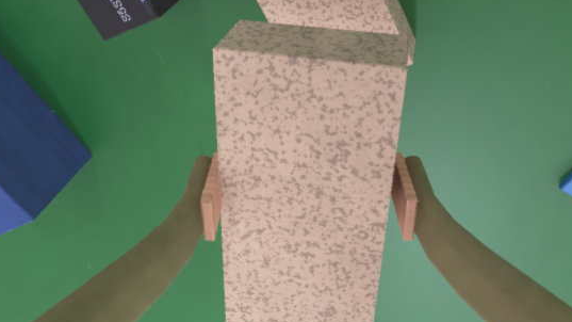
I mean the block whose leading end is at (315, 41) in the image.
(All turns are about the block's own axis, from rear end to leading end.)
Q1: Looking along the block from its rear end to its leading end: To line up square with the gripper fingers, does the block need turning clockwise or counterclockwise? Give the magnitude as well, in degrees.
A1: 11° clockwise
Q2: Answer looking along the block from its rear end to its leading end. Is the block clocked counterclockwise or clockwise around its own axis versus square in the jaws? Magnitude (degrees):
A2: 11° counterclockwise
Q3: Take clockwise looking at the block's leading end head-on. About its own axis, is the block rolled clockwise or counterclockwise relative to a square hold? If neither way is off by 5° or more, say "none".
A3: Clockwise
